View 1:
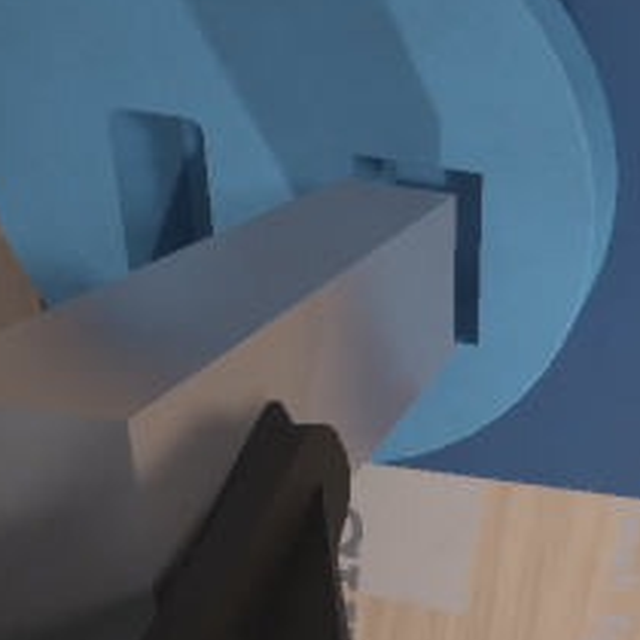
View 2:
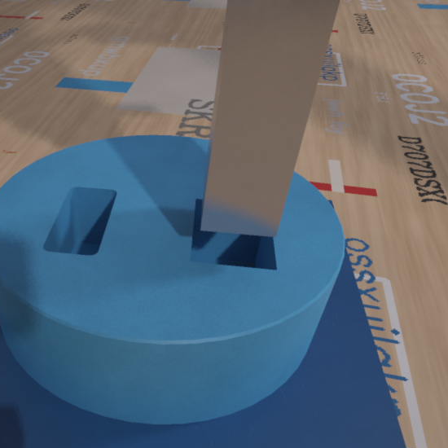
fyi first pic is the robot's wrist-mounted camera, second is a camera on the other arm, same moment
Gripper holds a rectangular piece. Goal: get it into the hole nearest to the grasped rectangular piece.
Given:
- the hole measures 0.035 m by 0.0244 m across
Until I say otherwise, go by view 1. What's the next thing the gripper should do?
It's lined up and straight, so guide it straight in.

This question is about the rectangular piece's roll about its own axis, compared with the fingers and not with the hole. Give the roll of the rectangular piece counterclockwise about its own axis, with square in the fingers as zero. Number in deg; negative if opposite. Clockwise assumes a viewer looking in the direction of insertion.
-9
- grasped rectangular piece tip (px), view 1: (400, 268)
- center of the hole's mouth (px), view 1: (418, 254)
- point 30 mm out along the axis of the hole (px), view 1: (363, 297)
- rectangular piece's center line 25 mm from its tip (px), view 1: (350, 308)
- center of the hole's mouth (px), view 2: (232, 230)
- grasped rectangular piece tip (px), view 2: (236, 203)
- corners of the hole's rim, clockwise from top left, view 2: (195, 198), (269, 204), (277, 270), (190, 261)
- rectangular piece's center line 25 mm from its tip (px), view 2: (252, 122)
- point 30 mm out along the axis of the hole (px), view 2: (249, 140)
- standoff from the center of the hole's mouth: 10.1 mm
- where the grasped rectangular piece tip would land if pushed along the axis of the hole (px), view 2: (231, 231)
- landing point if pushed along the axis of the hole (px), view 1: (416, 255)
